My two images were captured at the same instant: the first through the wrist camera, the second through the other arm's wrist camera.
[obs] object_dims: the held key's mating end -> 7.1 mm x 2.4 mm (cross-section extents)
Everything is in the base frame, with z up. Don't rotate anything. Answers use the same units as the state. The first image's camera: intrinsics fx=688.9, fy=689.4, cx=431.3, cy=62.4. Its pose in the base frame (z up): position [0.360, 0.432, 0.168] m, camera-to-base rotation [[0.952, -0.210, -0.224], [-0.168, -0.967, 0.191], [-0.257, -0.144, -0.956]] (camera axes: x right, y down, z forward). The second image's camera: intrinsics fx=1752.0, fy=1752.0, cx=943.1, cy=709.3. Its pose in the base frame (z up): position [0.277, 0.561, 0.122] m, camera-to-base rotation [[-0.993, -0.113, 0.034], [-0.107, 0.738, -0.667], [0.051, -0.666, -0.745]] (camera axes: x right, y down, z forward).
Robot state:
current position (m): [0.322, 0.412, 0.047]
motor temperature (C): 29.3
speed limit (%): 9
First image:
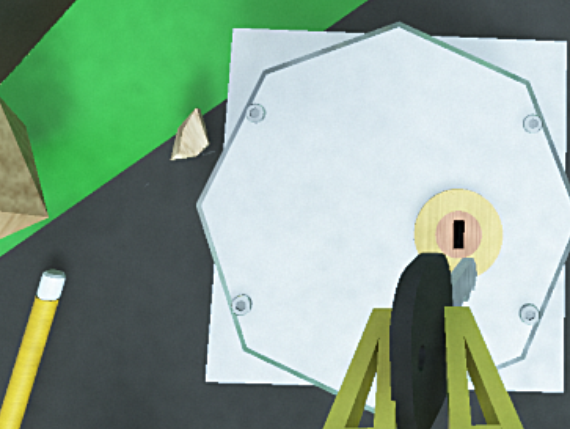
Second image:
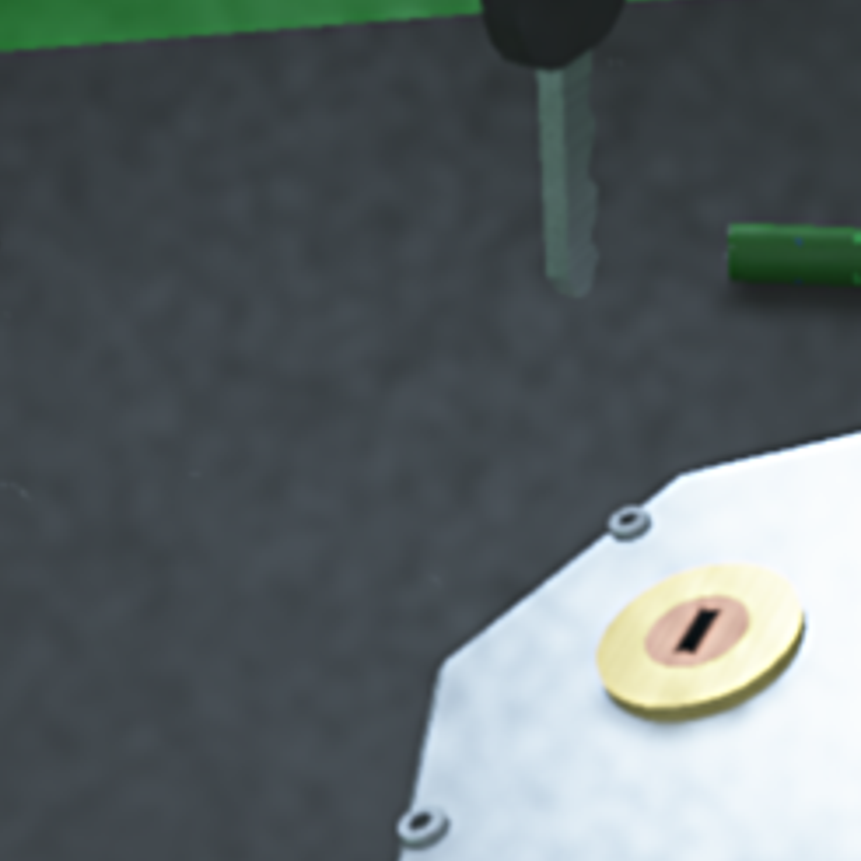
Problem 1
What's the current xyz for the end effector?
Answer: [0.322, 0.412, 0.047]

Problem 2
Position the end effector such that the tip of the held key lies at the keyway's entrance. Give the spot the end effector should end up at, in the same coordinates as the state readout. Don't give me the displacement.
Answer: [0.311, 0.417, 0.005]
